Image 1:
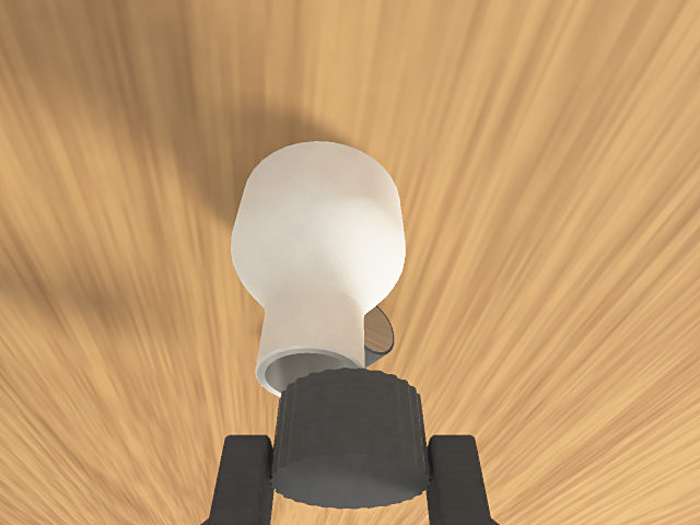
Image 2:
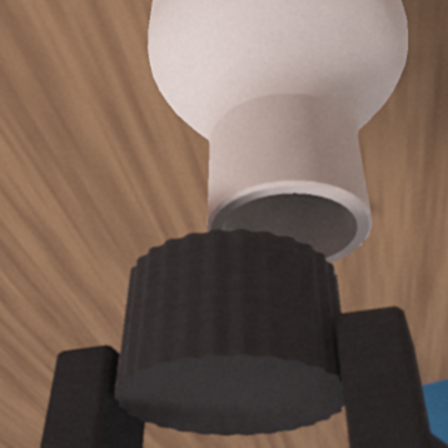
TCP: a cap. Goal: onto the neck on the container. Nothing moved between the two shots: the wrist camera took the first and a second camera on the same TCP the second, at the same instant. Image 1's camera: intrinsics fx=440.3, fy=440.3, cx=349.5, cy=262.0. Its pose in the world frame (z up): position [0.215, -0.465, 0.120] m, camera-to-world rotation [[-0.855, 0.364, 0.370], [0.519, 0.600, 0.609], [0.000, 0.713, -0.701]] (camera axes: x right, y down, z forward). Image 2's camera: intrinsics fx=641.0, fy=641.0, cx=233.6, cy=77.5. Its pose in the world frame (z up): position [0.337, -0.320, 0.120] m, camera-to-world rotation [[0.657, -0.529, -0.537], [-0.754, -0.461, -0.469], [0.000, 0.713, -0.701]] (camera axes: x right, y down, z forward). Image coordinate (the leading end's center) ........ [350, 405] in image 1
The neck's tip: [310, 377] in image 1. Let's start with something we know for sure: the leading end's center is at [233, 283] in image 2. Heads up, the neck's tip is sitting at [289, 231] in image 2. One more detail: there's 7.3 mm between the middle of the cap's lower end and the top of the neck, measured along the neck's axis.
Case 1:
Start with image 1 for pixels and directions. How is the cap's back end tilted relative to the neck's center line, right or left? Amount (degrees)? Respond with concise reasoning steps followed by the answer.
Leading end at [350, 405]
10 mm back along its center line: [350, 448]
If it were straight, that would be at [350, 448]
The difference has a component of 0.0 px left
At about 4.63 px/mm, that's 0.0 / 4.63 = 0.0 mm
Its back end leans asin(0.0 / 10) = 0° that way
Final answer: 0°
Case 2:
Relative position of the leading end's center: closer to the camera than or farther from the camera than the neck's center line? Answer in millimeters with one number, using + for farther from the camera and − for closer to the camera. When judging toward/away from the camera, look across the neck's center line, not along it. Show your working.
Image 1: leading end at [350, 405], neck at [310, 377]
Image 2: leading end at [233, 283], neck at [289, 231]
Let g be the gap along the axis, d the offset away from image 1's camera, and s the offset to the right in image 1
s ≈ 9.7 mm
In image 1 it looks 5.6 mm out along the axis: 0.87 g + 0.5 d - 0.02 s = 5.6
In image 2 it looks 7.6 mm out along the axis: 0.86 g - 0.51 d + 0.08 s = 7.6
Solving: g = 7.3 mm, d = -1.1 mm
Final answer: -1.1
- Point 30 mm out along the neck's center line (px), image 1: [300, 514]
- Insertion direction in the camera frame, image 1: [0.00, -0.71, 0.70]
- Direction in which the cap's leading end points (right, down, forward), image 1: [0.00, -0.71, 0.70]
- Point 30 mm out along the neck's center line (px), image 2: [303, 435]
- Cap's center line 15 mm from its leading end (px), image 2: [233, 382]
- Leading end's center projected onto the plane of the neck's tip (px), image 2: [233, 242]
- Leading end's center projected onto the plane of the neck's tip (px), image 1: [350, 376]
